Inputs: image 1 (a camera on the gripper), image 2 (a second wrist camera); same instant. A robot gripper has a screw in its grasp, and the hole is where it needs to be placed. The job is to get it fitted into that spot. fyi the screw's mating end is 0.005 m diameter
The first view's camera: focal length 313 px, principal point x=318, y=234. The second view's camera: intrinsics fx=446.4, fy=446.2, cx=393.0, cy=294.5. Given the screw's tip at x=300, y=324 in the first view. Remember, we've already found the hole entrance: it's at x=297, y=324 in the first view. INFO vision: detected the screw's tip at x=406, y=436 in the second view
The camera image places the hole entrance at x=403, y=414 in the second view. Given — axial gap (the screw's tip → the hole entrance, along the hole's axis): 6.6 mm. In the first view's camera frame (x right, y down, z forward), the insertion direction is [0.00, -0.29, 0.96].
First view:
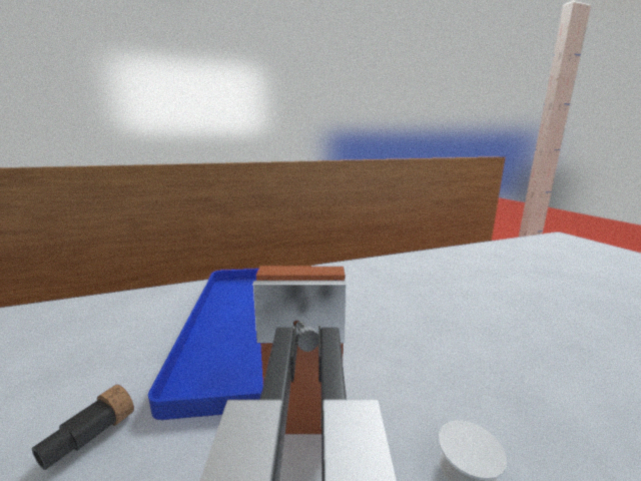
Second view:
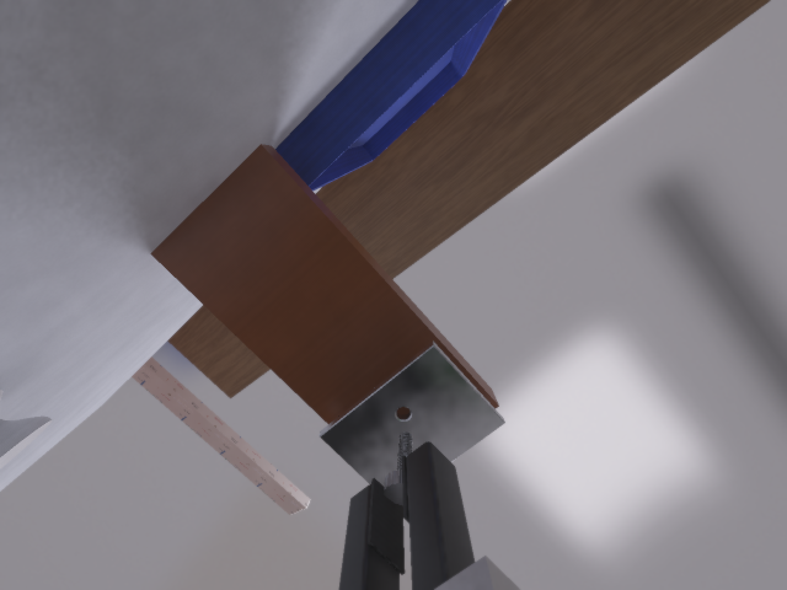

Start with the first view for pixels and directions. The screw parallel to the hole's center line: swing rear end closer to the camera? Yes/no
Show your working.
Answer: Tip at x=300, y=324
20 mm back along its center line: x=307, y=339
If it were straight, that would be at x=298, y=346
The difference has a component of 6.7 px closer to the camera
At about 1.61 px/mm, that's 6.7 / 1.61 = 4.2 mm
Its rear end leans asin(4.2 / 20) = 12° that way, so its tip points farther from the camera
Answer: no
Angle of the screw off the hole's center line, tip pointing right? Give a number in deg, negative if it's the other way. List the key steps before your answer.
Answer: Tip at x=300, y=324
20 mm back along its center line: x=307, y=339
If it were straight, that would be at x=298, y=346
The difference has a component of 8.8 px right
At about 1.88 px/mm, that's 8.8 / 1.88 = 4.7 mm
Its rear end leans asin(4.7 / 20) = 14° that way, so its tip points left
Answer: -14
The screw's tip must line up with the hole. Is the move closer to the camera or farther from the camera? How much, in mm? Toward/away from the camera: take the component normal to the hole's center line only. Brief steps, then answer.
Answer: The first view: tip at x=300, y=324, hole at x=297, y=324
The second view: tip at x=406, y=436, hole at x=403, y=414
Let g be the gap along the axis, d the offset away from the first view's camera, and s the offset to the right in the first view
s ≈ 2.0 mm
In the first view it looks -0.1 mm out along the axis: 0.54 g + 0.84 d - 0.01 s = -0.1
In the second view it looks 7.5 mm out along the axis: 0.52 g - 0.72 d + 0.46 s = 7.5
Solving: g = 6.6 mm, d = -4.4 mm
Answer: farther, 4.4 mm
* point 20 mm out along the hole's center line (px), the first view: x=294, y=344
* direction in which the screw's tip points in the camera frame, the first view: [-0.26, -0.10, 0.96]
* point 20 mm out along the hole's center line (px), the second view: x=404, y=447
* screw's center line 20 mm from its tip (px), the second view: x=403, y=487
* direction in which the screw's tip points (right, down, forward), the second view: [0.07, -0.55, 0.83]
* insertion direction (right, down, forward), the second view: [0.00, -0.28, 0.96]
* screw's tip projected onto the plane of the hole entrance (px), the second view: x=405, y=425
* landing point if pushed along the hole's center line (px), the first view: x=301, y=318
